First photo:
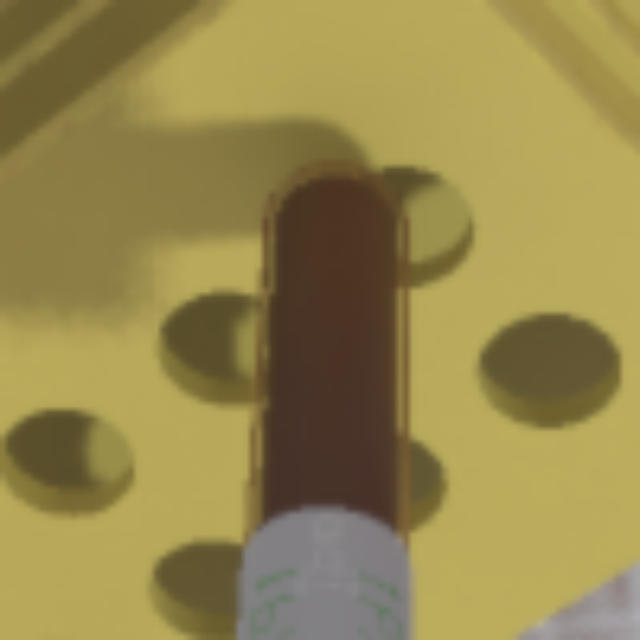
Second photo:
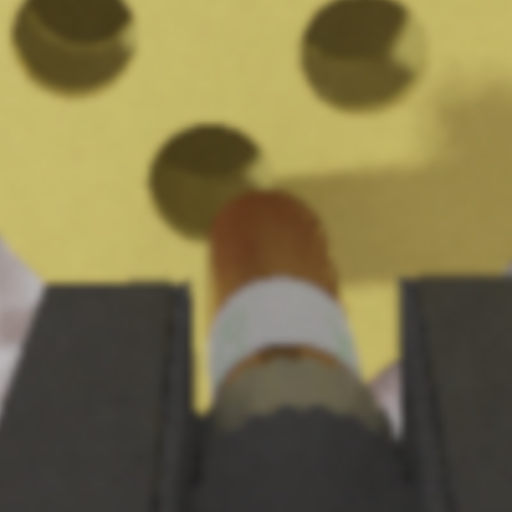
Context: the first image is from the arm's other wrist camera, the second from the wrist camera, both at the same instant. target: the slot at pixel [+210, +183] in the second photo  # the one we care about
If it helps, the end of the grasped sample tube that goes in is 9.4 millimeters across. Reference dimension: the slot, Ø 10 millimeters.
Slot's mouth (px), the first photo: (400, 228)
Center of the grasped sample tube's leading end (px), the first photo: (336, 210)
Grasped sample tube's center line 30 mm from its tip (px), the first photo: (326, 554)
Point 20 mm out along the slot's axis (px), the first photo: (403, 416)
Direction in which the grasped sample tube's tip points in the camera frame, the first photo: [0.07, -0.58, 0.81]
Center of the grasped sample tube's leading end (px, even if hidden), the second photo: (266, 245)
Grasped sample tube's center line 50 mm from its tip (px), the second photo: (293, 438)
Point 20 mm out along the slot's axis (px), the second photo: (211, 267)
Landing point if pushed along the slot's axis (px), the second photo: (265, 231)
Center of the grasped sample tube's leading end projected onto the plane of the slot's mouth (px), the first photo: (336, 179)
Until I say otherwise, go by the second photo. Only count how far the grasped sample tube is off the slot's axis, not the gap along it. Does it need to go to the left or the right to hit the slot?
left
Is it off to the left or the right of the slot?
right
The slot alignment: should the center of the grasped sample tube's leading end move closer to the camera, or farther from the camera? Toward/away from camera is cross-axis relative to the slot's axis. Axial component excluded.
Closer
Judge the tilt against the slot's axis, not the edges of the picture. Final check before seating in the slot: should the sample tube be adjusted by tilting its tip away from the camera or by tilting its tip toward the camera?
It should be adjusted by tilting its tip 5.7° toward the camera.
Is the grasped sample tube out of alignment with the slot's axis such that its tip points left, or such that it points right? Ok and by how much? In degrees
Left, 0.5°
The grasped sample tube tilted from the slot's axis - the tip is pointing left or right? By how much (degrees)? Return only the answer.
Left, 0.5°
